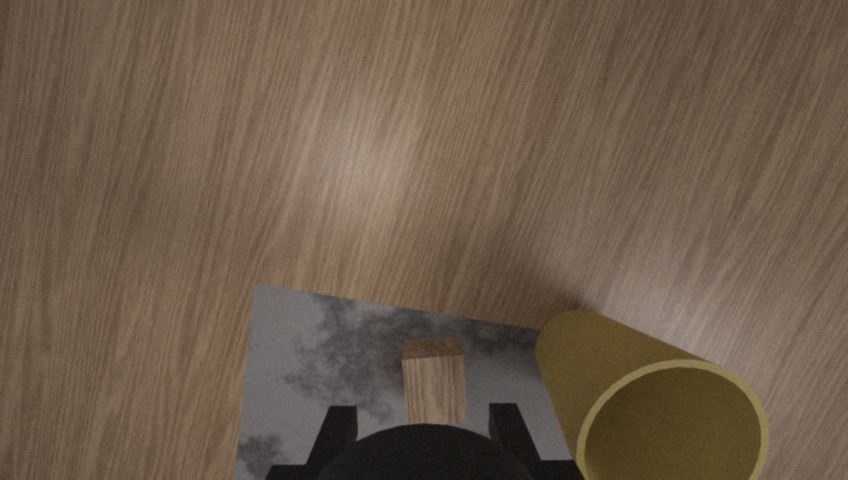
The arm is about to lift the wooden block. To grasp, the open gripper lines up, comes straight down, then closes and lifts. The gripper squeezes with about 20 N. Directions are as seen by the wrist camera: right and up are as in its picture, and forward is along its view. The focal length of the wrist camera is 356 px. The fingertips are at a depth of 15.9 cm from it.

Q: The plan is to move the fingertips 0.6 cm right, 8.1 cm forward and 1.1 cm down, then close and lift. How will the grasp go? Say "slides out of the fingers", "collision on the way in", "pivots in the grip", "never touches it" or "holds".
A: holds

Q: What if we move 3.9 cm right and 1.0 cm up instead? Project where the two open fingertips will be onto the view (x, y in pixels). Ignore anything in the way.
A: (446, 395) and (576, 393)

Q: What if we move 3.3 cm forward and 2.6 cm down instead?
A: (369, 433) and (477, 432)
